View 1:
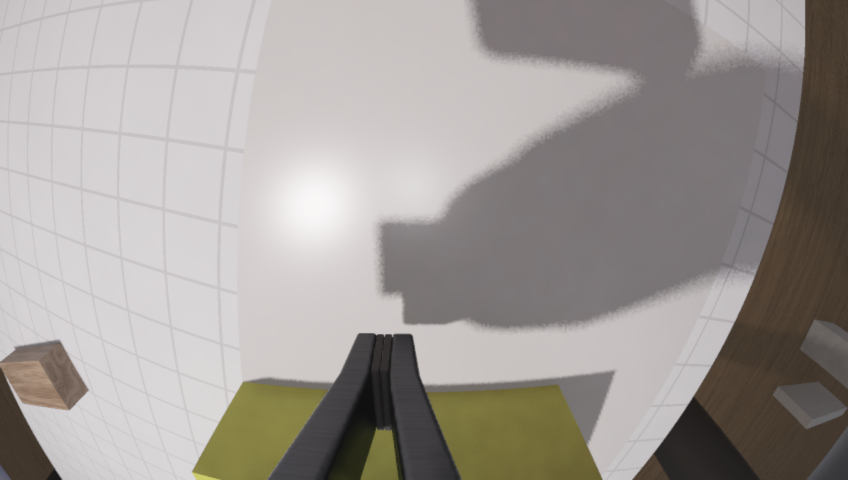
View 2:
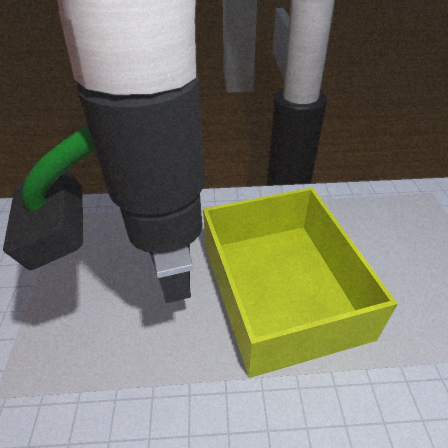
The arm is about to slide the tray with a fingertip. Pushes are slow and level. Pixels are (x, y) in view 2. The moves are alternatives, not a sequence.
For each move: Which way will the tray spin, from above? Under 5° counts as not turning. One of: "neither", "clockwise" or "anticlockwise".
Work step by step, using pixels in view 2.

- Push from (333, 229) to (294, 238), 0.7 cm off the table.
Center of mass: (283, 275)
Looking along the push, its line passes 5.5 cm right of the center of mass.
Pushing on the right turns it counterclockwise.
Answer: anticlockwise

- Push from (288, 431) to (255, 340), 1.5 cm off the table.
Center of mass: (283, 275)
Looking along the push, its line passes 4.7 cm left of the center of mass.
Pushing on the left turns it clockwise.
Answer: clockwise

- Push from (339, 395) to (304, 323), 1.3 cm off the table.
Center of mass: (283, 275)
The line of the push goes through the center of mass.
That leaves almost no lever to turn it.
Answer: neither

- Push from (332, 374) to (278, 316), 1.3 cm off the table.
Center of mass: (283, 275)
Looking along the push, its line passes 2.9 cm left of the center of mass.
Pushing on the left turns it clockwise.
Answer: clockwise

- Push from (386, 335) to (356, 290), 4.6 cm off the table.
Center of mass: (283, 275)
Looking along the push, its line passes 4.3 cm right of the center of mass.
Pushing on the right turns it counterclockwise.
Answer: anticlockwise
